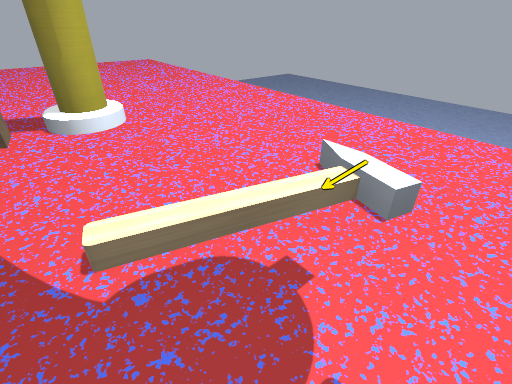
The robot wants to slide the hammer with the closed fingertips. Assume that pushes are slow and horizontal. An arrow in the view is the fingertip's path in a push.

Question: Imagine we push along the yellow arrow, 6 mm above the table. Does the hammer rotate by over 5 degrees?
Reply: Yes
